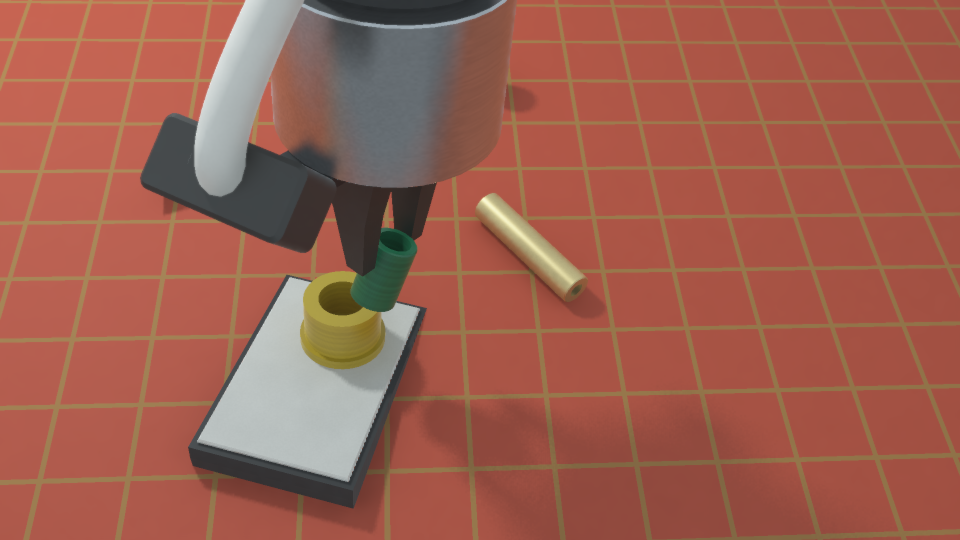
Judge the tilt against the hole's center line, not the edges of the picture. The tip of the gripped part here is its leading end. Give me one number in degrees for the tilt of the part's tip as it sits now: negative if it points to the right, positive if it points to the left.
+17°
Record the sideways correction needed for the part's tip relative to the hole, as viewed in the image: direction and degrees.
Right, 17°
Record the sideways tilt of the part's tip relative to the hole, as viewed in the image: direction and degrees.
Left, 17°
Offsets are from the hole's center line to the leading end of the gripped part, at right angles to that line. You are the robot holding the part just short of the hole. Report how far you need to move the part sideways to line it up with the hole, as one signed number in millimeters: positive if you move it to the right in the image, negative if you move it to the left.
-13.0 mm
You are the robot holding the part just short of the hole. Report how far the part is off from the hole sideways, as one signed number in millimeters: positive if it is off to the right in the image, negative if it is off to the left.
+13.0 mm
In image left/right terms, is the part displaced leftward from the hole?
No
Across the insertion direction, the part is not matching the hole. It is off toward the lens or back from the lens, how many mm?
Toward the lens, 12.0 mm.
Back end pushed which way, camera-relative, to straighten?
Toward the camera.
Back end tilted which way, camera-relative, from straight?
Away from the camera.
